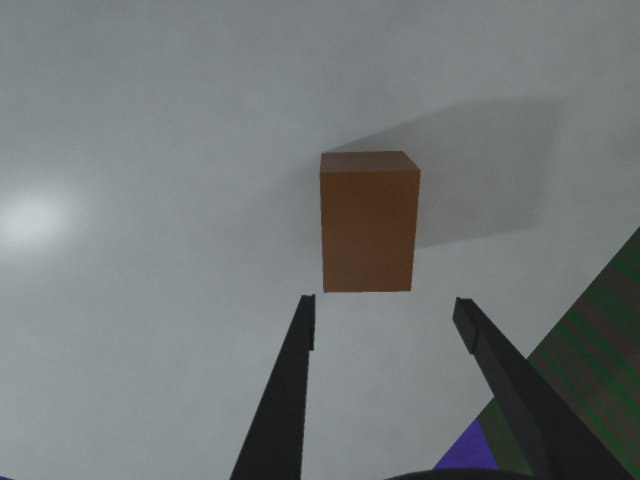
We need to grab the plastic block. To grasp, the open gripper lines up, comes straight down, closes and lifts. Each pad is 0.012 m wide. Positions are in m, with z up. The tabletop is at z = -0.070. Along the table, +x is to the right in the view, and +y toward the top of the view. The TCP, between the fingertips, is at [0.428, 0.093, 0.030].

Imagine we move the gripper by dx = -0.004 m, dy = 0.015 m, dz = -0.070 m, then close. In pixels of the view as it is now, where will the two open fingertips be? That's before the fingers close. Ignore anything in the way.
[313, 219] and [416, 221]

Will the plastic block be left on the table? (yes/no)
no
